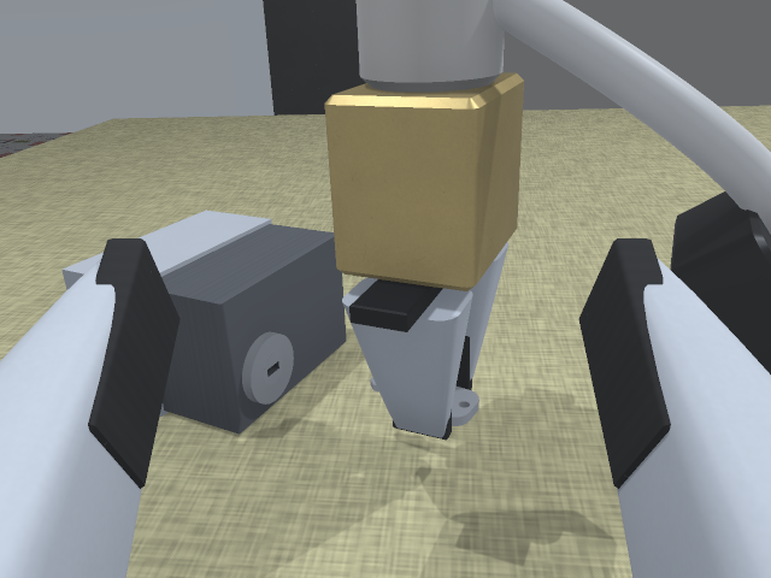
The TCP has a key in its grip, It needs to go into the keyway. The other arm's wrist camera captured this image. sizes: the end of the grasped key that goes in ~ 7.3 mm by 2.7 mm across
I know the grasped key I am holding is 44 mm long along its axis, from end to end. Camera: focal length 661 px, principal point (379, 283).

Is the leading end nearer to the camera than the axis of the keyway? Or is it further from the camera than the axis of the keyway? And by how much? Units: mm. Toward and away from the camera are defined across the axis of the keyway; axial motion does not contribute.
further, 3 mm
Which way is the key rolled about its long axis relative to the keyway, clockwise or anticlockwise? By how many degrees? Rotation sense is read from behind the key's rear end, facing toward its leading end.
Hard to tell from this view: somewhere between 22° clockwise and 8° anticlockwise. I'd look again from closer, or from another side.
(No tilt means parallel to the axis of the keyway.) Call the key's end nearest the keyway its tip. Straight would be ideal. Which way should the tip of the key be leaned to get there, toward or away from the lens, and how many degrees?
Toward the lens, 4°
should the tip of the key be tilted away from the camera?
no
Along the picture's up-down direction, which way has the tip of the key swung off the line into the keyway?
Upward
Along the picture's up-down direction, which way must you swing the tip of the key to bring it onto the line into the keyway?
Downward
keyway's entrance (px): (273, 369)
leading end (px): (371, 380)
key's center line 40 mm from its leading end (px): (464, 408)
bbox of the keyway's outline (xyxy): [267, 360, 279, 377]
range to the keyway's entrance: 28.1 cm
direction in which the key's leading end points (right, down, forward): [-0.84, -0.18, 0.51]
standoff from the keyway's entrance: 44 mm
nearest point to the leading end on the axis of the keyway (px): (366, 392)
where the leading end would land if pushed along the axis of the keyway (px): (279, 358)
